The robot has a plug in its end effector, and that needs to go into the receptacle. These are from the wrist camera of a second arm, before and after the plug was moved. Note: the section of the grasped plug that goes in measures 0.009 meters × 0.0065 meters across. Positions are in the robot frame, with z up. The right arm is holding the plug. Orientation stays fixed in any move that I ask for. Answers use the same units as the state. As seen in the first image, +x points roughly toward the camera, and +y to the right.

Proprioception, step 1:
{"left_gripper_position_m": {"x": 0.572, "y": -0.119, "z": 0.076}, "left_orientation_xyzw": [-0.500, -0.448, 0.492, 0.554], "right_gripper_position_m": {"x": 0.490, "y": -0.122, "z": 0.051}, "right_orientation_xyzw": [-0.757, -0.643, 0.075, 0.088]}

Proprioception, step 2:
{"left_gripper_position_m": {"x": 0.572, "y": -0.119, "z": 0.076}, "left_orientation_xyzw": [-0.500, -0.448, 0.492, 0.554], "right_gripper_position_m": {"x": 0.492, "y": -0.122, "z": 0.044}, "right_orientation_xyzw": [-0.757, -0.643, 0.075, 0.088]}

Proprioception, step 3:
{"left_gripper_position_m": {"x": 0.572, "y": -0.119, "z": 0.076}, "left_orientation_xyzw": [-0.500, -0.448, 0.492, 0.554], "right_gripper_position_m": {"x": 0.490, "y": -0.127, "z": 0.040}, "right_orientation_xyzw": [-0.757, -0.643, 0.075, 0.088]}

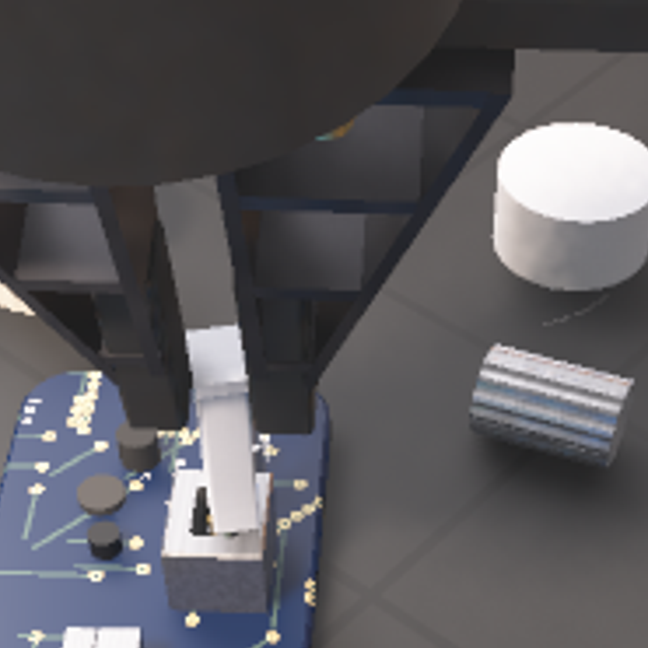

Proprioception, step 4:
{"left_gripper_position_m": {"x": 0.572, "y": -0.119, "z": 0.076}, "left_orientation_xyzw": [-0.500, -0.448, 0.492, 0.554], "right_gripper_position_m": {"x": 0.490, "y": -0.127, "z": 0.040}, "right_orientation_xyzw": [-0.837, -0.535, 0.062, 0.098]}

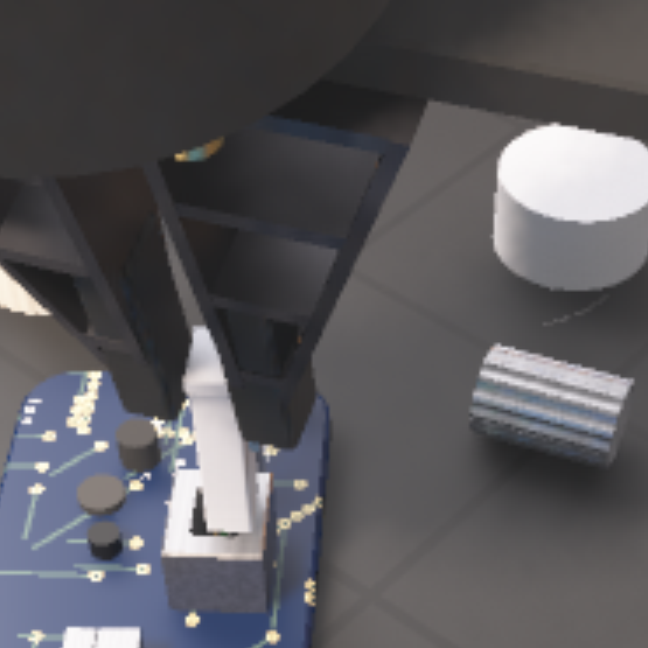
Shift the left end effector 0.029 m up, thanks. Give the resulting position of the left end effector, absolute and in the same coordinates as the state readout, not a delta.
{"x": 0.572, "y": -0.119, "z": 0.105}
